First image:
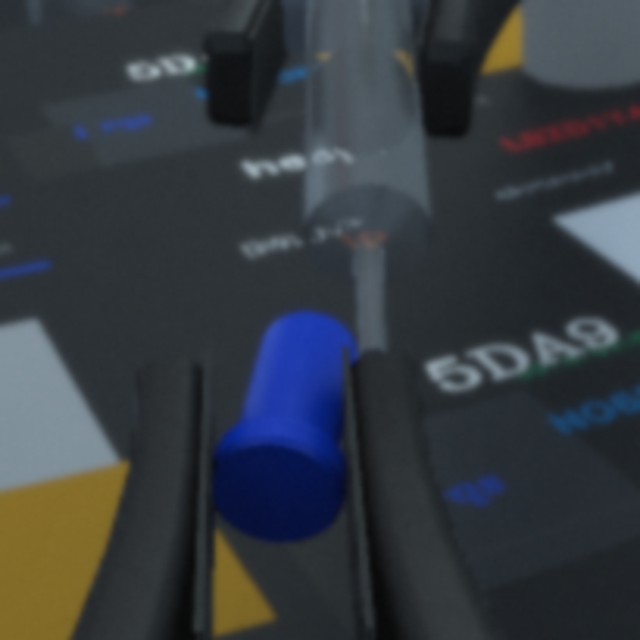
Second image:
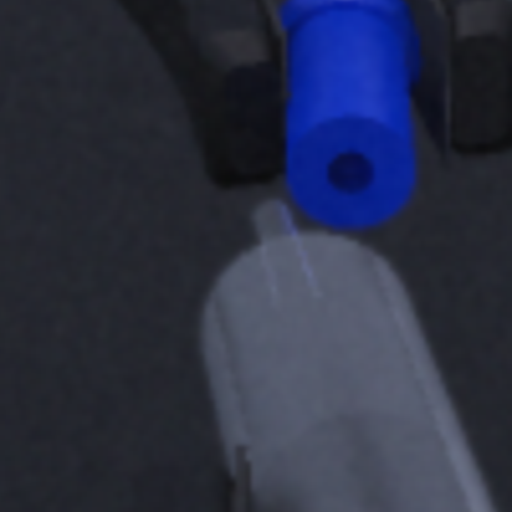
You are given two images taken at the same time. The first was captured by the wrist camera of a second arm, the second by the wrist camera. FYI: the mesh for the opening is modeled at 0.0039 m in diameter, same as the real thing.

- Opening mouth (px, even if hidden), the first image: (309, 352)
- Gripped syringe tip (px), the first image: (372, 357)
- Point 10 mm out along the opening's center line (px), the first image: (320, 304)
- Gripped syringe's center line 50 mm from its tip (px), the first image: (363, 117)
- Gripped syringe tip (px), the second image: (271, 216)
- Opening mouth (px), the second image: (350, 172)
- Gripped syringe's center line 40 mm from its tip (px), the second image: (338, 431)
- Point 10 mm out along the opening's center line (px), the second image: (353, 231)
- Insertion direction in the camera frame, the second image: [-0.04, -0.26, 0.96]
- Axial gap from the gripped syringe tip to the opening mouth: 2.9 mm
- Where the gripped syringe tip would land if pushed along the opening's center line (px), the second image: (271, 199)
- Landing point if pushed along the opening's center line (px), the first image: (369, 372)

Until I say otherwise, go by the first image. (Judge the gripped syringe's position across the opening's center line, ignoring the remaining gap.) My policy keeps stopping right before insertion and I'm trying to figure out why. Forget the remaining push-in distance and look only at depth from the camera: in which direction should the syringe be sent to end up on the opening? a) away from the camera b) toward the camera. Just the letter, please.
b

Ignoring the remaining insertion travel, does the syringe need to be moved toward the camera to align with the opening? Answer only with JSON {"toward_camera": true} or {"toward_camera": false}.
{"toward_camera": true}

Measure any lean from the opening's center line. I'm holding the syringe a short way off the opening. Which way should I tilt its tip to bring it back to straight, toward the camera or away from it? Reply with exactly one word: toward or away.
toward

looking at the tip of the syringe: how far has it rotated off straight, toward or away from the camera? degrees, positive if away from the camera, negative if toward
+5.0°

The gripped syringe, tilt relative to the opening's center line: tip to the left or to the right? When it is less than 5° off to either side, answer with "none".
Right

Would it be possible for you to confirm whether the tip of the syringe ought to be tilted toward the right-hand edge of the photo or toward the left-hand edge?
It ought to be tilted toward the left-hand edge.

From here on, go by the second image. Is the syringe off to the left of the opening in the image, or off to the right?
It's off to the left.

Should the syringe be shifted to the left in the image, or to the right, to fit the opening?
It should be shifted to the right.

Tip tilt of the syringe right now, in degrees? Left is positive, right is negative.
+6.9°
